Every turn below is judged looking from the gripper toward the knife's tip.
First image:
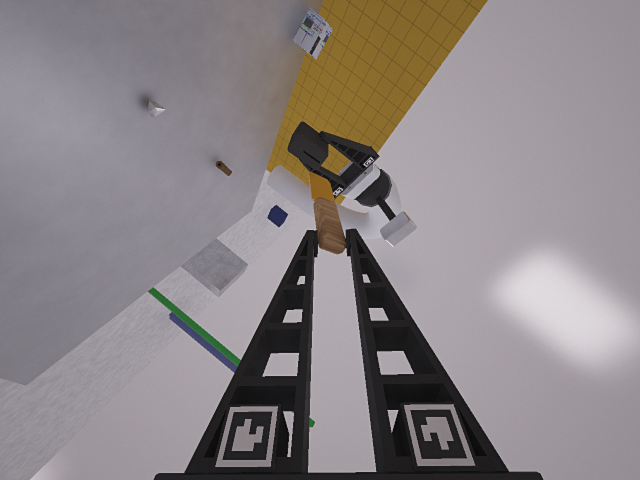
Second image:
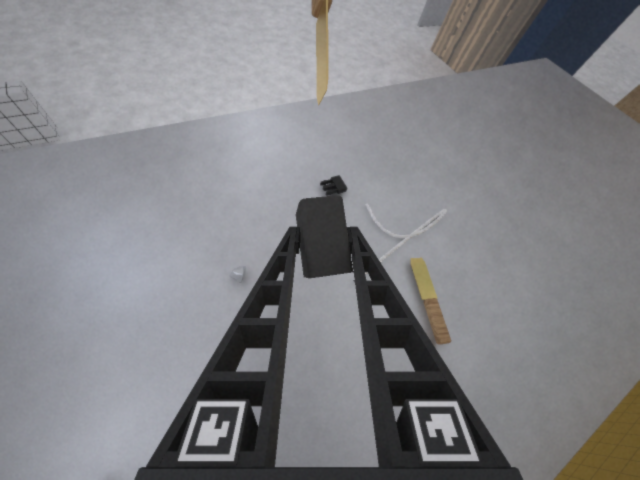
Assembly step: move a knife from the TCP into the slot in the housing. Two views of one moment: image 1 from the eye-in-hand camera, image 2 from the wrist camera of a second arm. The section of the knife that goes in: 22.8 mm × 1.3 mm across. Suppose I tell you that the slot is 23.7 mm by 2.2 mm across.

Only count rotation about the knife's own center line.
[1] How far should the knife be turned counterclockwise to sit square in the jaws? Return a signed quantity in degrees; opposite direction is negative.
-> 30
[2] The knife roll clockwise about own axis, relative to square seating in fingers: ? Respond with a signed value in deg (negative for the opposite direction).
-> 30
